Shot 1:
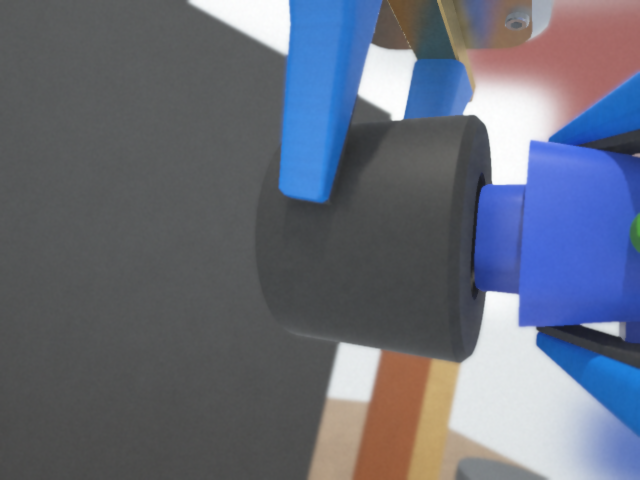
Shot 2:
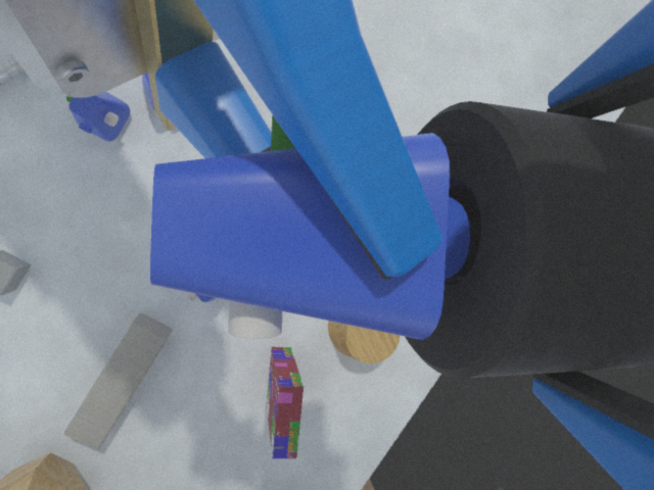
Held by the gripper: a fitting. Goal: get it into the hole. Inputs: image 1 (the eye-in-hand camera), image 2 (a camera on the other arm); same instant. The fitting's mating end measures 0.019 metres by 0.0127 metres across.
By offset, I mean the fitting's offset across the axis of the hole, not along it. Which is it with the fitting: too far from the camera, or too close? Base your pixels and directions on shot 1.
Too far from the camera, 0.9 mm.
